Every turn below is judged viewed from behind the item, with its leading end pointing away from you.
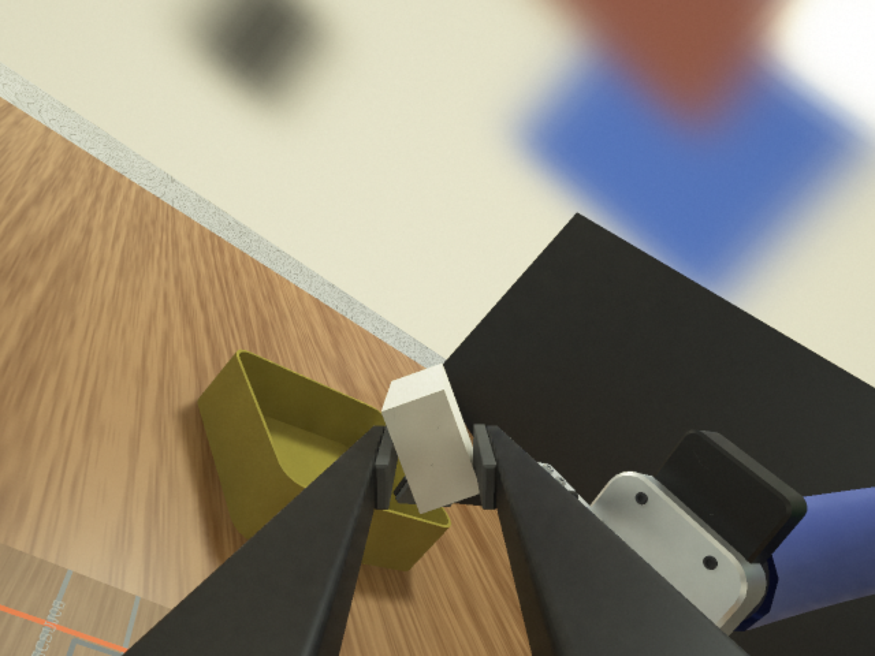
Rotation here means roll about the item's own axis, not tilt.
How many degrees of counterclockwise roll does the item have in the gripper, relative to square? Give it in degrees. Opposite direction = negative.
20
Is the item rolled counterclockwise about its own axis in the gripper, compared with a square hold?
yes
